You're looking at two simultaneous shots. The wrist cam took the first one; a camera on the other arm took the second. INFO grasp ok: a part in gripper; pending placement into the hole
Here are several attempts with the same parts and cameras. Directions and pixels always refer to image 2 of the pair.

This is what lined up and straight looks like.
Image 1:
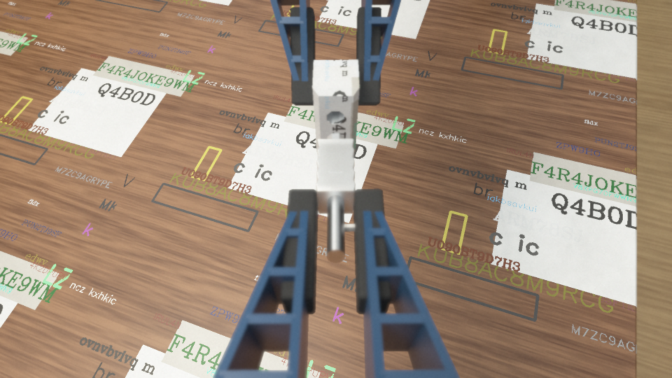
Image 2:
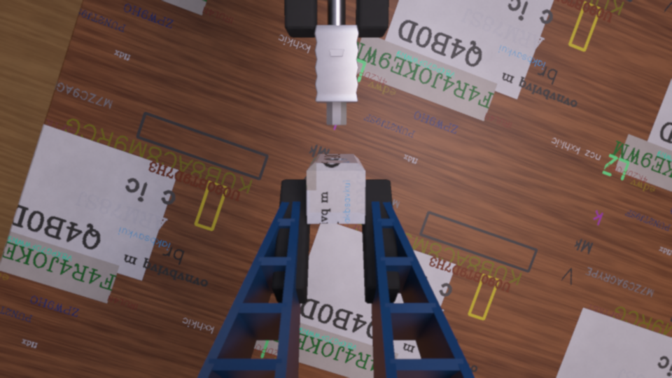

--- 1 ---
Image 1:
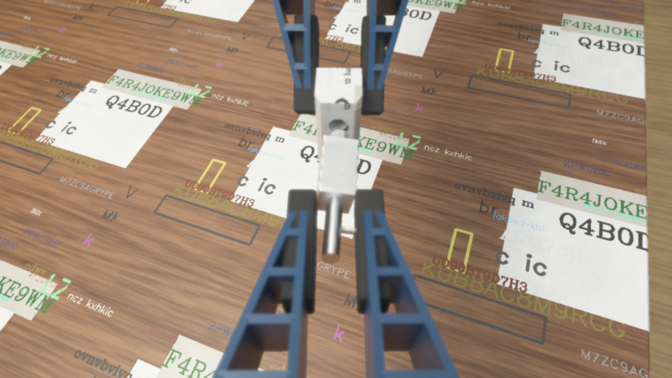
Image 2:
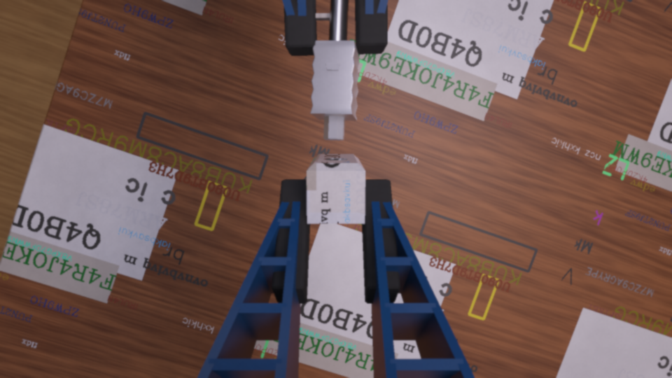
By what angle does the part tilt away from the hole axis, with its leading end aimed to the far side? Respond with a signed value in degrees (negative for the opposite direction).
-7.3

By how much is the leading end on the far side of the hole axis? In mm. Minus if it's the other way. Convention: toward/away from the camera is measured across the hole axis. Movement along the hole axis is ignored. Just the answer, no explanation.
-1.4

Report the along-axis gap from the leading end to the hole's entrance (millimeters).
5.7

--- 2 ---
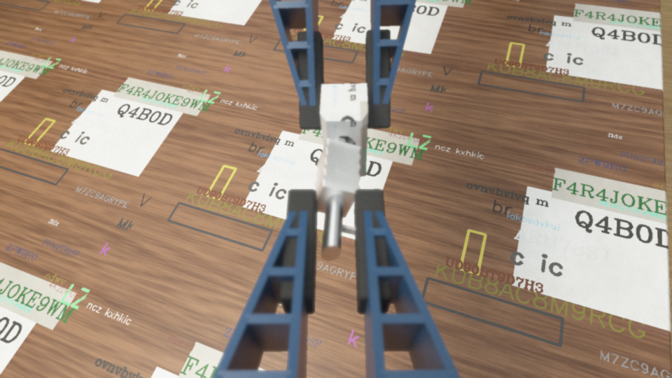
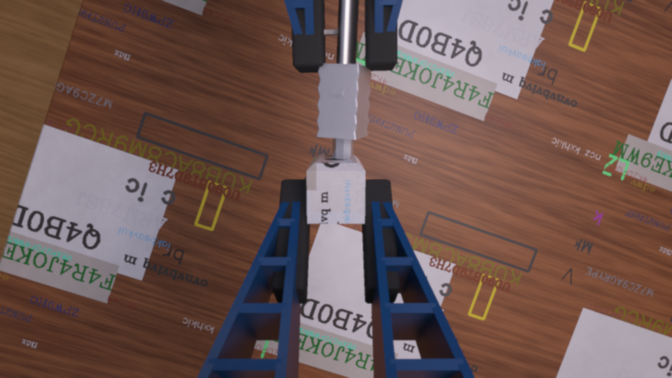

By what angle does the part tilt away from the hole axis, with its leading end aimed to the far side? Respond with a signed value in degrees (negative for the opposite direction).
3.5

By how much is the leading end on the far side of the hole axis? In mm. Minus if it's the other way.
0.1

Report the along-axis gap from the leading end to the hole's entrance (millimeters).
0.3

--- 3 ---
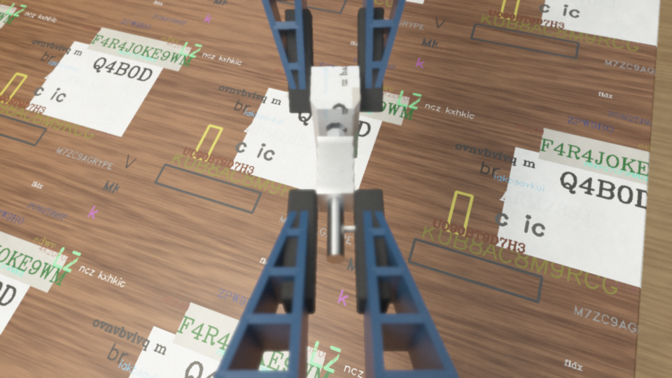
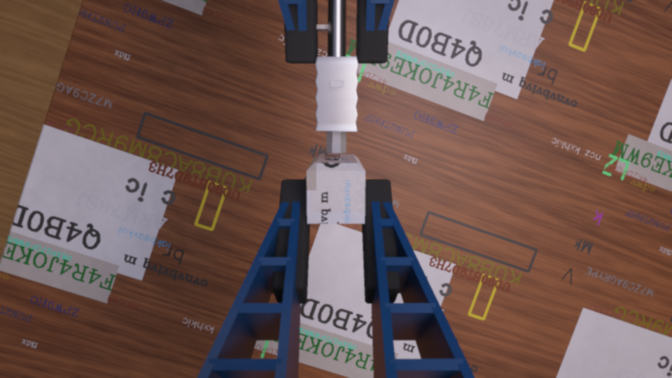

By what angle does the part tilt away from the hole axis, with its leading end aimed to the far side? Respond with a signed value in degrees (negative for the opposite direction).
-0.2

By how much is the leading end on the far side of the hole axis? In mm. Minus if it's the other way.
0.0

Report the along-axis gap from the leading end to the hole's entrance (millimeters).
1.9

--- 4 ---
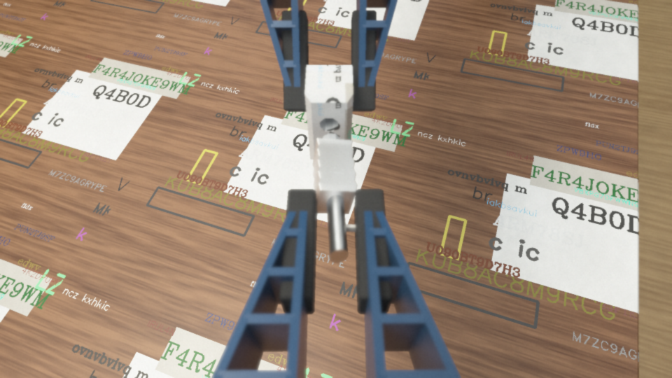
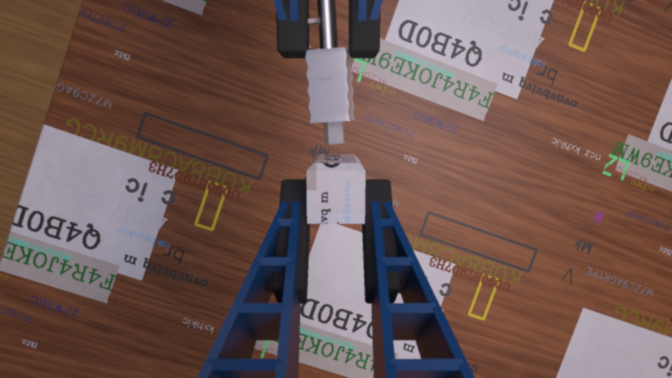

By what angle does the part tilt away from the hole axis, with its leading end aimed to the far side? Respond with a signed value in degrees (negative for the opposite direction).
0.1

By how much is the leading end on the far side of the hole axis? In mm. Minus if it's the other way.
2.2

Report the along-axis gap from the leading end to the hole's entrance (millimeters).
4.4

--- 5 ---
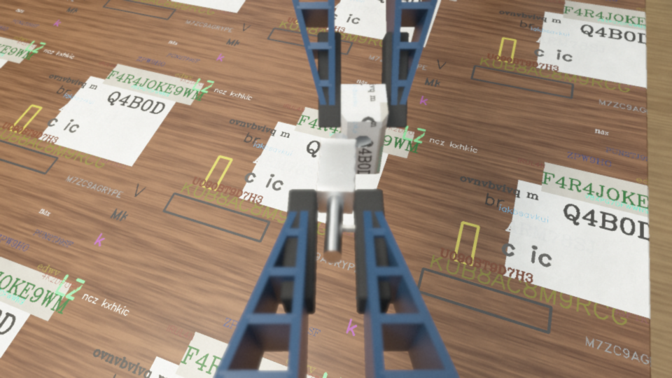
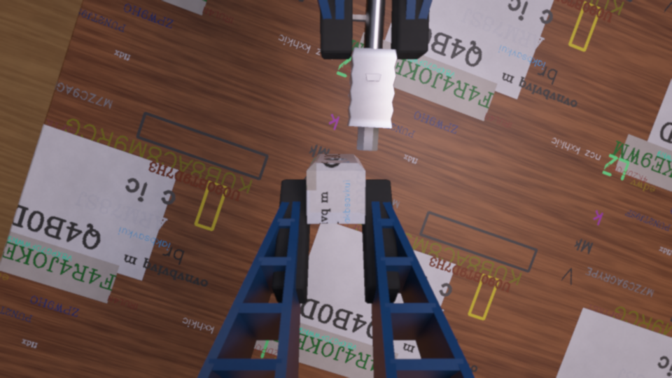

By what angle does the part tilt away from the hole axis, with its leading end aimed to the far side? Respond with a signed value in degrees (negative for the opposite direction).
-0.8

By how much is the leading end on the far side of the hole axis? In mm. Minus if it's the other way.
-5.0

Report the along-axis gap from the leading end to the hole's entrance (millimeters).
3.1
